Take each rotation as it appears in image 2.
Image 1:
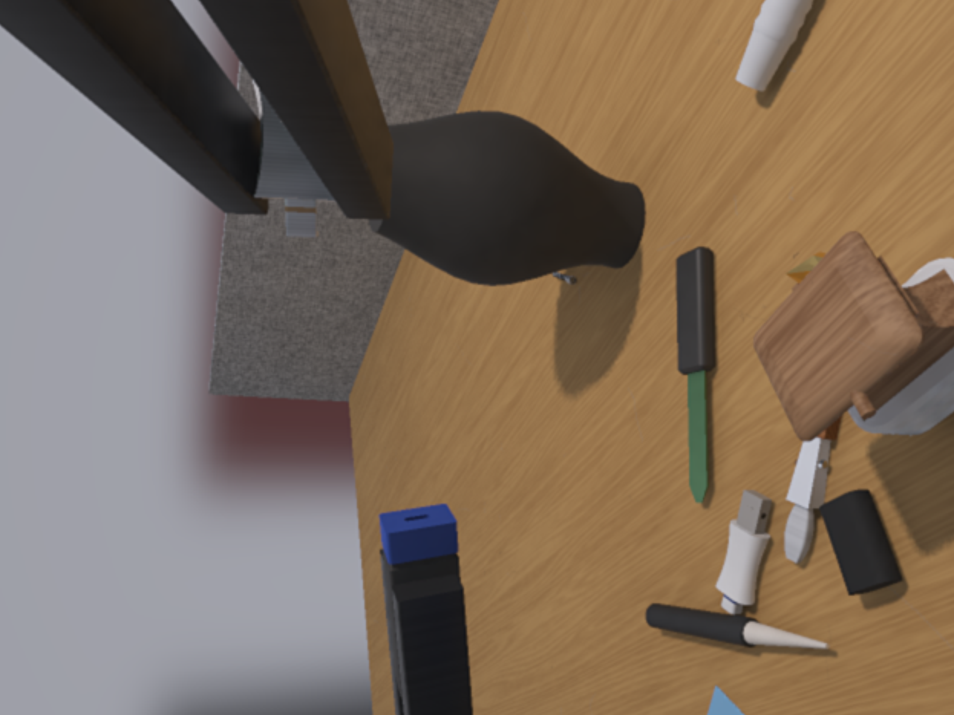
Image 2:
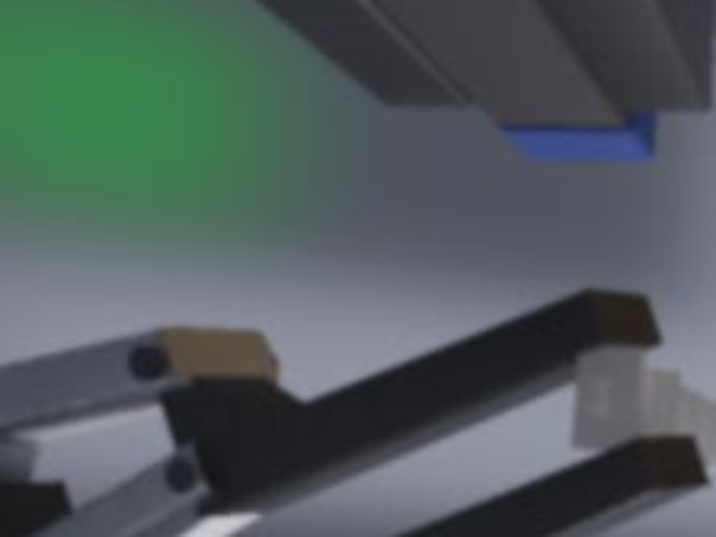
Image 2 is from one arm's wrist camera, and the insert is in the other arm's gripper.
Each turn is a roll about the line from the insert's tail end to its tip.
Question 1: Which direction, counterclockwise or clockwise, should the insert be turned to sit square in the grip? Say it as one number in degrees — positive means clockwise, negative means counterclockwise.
-23.5
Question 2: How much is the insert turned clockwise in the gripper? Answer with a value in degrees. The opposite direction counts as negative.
23.5
